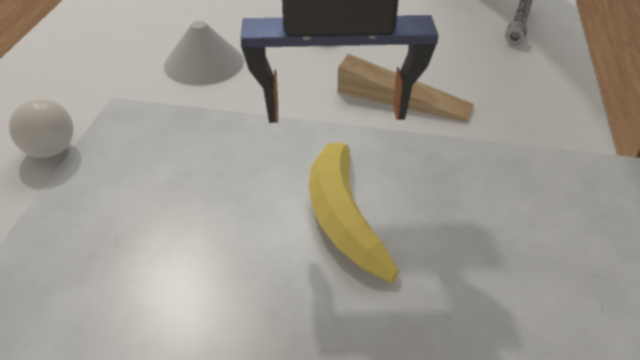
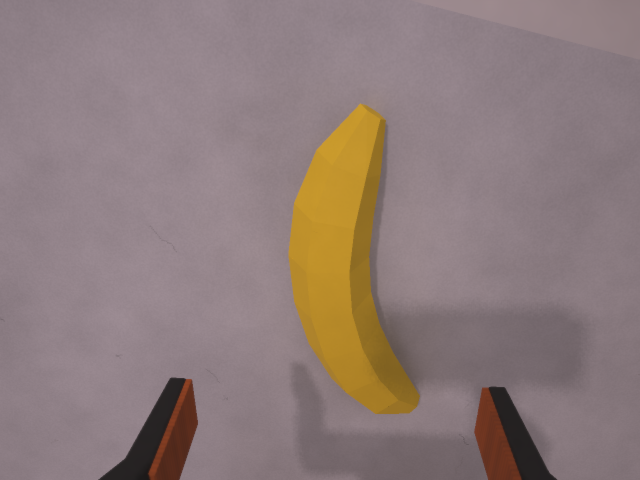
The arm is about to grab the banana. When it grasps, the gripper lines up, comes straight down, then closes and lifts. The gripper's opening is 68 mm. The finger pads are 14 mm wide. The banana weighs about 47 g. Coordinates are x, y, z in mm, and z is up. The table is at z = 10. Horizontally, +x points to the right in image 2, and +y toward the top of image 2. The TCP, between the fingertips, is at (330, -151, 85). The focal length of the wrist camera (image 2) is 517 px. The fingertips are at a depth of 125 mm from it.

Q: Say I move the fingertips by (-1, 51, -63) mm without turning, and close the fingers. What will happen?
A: It slips out of the fingers as they lift.
